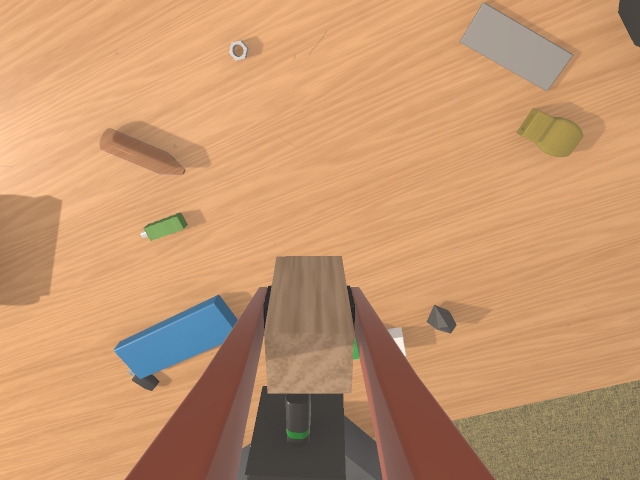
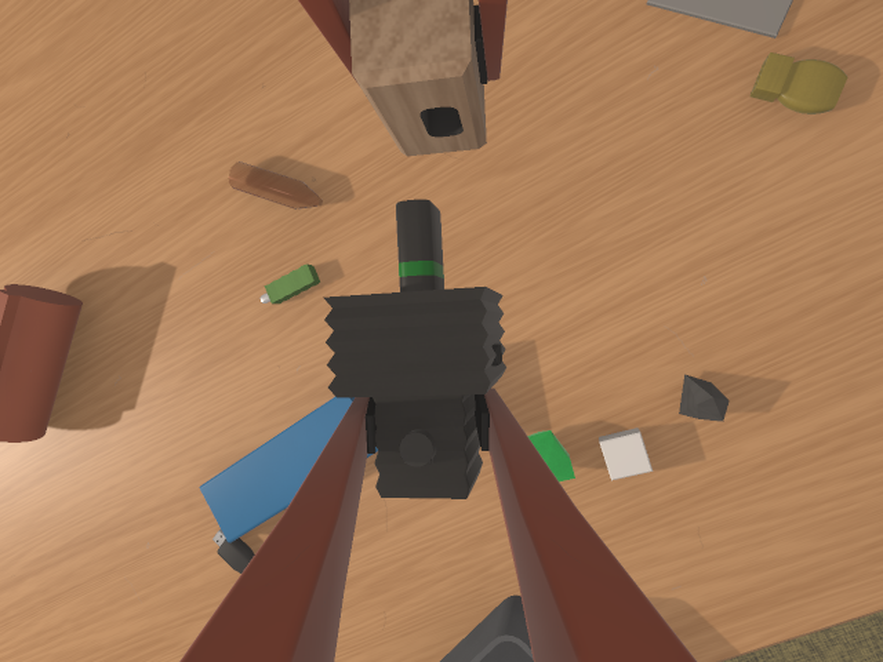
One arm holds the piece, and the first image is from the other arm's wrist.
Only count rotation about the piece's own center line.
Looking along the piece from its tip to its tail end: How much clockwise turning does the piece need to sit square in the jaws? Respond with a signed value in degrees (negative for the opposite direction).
-13
